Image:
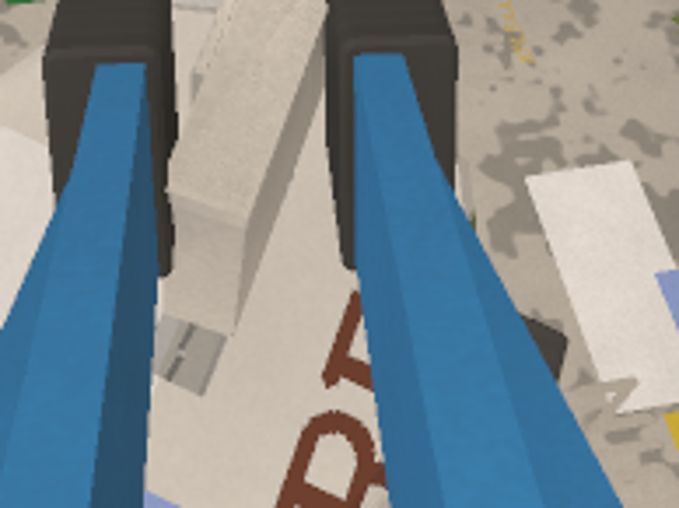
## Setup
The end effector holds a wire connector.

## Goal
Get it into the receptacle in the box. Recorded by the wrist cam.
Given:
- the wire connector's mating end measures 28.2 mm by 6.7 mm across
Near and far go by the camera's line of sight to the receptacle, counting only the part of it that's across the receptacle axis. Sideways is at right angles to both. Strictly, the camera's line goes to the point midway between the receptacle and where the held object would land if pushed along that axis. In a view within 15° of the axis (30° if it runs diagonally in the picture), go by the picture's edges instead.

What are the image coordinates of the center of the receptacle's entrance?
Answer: (221, 263)
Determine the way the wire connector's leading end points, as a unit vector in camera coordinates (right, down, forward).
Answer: [-0.04, 0.58, 0.82]
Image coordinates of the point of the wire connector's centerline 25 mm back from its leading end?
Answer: (264, 55)
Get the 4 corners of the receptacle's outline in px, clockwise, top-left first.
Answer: (237, 143), (296, 170), (203, 397), (138, 367)
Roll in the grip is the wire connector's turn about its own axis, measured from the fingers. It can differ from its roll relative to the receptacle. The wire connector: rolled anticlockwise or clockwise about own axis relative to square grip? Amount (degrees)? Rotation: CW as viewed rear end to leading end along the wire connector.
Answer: clockwise, 21°
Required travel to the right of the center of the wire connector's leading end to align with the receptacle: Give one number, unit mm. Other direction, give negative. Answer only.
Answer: 1
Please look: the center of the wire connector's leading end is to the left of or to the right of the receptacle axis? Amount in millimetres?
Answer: left, 1 mm
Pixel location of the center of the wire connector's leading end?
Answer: (248, 192)
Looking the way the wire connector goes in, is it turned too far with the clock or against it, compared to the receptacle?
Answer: Against it
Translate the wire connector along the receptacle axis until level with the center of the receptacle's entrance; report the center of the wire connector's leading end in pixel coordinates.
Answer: (199, 284)
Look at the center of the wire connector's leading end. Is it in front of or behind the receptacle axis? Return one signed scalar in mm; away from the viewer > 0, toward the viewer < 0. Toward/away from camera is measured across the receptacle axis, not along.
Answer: -3
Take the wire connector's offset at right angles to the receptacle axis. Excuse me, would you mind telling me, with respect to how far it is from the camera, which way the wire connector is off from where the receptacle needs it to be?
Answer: Too near the camera
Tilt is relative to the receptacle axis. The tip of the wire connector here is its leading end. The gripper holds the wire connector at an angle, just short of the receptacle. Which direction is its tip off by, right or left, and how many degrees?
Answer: Right, 9 degrees
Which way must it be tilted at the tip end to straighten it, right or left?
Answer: left
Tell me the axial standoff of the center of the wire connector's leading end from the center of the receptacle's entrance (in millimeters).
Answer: 23 mm
